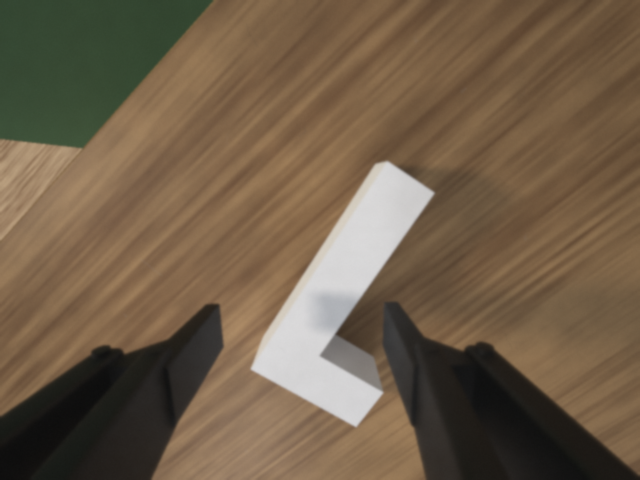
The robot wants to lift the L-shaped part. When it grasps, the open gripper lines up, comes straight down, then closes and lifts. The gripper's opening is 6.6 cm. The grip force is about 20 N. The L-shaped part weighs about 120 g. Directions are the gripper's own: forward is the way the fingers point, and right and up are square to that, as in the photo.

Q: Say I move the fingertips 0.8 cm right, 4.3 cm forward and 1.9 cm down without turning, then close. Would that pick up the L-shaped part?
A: Yes.

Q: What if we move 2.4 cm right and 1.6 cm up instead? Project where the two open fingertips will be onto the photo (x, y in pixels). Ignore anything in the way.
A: (279, 289) and (446, 287)

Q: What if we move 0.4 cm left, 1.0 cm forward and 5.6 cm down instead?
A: (232, 419) and (368, 419)

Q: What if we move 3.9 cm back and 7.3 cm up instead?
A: (134, 119) and (426, 112)
